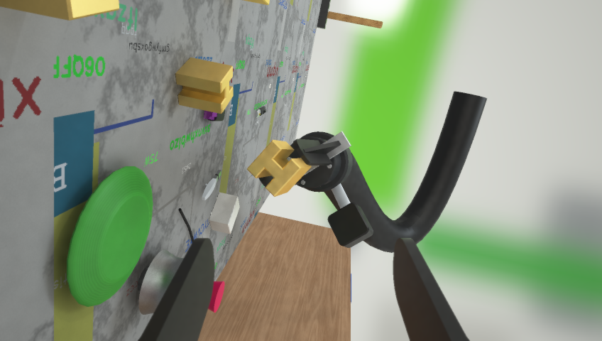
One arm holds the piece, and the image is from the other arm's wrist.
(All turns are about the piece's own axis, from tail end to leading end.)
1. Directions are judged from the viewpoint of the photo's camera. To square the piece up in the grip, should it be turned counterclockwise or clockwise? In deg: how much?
Clockwise, 15°
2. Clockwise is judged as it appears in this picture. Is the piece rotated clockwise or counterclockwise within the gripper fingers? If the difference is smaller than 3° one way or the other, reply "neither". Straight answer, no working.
Counterclockwise
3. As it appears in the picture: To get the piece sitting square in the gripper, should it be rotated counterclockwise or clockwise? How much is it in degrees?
Clockwise, 15°
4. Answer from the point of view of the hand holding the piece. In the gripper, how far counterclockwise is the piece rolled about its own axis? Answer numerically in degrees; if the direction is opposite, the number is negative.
-15
